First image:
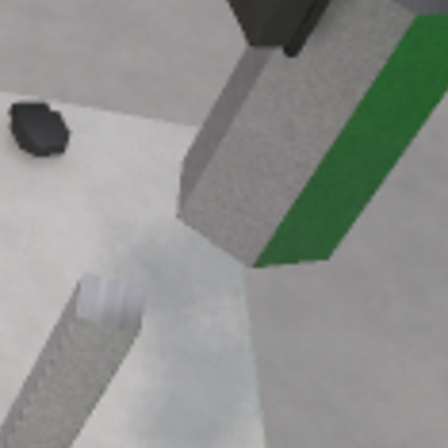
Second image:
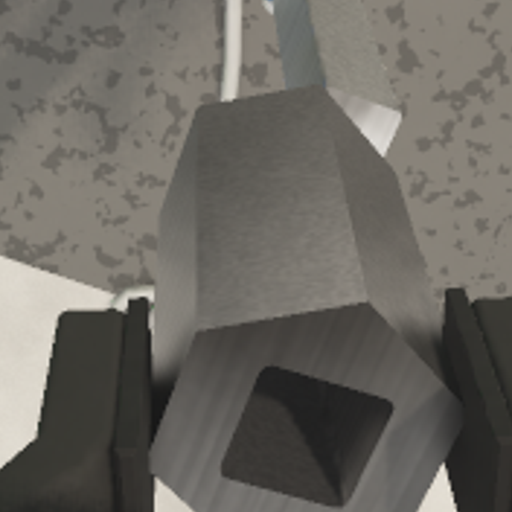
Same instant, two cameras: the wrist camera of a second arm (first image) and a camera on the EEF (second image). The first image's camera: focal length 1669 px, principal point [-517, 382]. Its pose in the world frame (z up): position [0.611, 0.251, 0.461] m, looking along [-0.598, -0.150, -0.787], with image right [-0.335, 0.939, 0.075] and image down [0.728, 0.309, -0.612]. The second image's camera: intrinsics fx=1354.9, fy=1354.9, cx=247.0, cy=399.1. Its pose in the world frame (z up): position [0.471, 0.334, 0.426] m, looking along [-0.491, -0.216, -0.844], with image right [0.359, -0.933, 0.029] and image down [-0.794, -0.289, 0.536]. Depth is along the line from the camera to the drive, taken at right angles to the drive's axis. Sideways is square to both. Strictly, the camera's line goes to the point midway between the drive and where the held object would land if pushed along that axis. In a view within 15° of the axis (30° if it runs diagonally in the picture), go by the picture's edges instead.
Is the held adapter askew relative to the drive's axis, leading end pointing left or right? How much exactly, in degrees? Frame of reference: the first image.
0 degrees
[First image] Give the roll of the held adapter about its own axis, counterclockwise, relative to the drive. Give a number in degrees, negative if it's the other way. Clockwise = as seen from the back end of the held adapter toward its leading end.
+1
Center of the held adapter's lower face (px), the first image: [252, 211]
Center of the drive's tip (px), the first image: [111, 302]
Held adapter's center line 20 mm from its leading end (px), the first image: [321, 101]
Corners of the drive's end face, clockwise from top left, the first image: [83, 271], [146, 290], [139, 335], [75, 315]
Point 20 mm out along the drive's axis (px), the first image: [164, 209]
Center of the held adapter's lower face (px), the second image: [276, 192]
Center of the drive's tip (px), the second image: [348, 137]
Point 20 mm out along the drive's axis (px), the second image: [366, 210]
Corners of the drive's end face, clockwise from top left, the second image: [326, 85], [403, 113], [369, 187], [294, 160]
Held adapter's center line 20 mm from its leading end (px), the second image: [287, 288]
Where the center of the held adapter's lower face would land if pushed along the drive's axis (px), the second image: [266, 103]
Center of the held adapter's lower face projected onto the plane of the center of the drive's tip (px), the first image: [180, 325]
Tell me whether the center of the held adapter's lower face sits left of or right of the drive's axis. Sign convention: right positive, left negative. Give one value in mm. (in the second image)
-8
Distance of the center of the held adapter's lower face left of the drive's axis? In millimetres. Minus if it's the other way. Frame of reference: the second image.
+8
